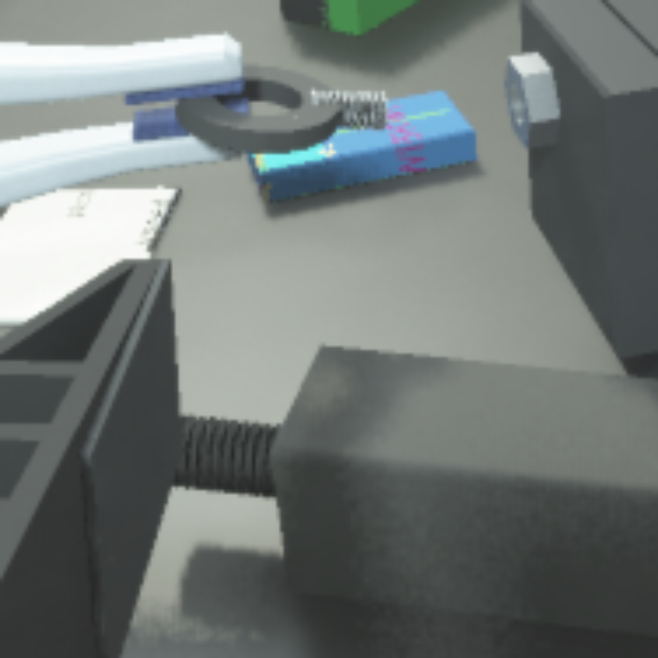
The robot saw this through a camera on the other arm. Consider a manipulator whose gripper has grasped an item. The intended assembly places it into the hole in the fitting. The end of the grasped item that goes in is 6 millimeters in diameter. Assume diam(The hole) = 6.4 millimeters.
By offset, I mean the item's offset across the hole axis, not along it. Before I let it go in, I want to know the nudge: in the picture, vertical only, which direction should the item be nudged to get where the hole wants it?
Down
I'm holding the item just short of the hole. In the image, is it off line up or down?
up
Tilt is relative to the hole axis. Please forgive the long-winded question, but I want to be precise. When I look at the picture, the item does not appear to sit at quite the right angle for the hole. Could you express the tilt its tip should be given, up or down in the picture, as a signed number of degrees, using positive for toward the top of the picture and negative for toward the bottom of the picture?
+11°
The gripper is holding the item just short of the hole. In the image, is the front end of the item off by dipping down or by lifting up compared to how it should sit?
down
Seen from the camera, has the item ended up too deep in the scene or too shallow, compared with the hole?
Too deep
